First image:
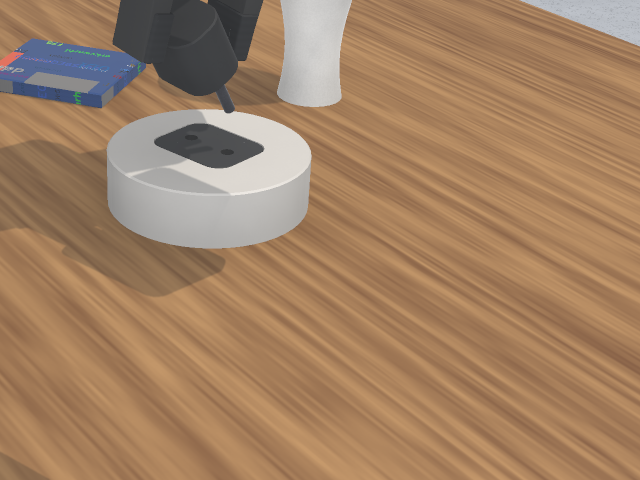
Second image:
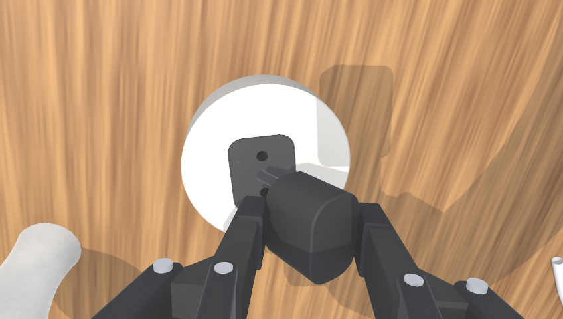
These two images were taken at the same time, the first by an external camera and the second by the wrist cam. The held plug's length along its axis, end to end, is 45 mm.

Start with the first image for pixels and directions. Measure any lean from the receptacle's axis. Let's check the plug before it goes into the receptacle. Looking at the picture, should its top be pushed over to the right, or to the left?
Right
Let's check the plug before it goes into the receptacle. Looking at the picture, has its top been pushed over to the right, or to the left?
Left
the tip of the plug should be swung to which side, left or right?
left
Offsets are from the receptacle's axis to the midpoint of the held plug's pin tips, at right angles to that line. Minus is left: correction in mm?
-1 mm
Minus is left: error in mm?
1 mm
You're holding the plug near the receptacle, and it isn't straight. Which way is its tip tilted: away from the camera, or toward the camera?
away
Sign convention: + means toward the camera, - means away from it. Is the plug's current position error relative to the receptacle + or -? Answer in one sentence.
The error is -.
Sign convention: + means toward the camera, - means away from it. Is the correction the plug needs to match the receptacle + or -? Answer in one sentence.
The correction is +.
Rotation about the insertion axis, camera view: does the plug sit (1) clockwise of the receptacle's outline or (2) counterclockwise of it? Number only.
1
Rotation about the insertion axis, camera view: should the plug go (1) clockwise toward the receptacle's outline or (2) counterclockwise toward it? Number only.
2
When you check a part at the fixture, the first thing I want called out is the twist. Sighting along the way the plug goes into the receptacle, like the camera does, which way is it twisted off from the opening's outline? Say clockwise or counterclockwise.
clockwise
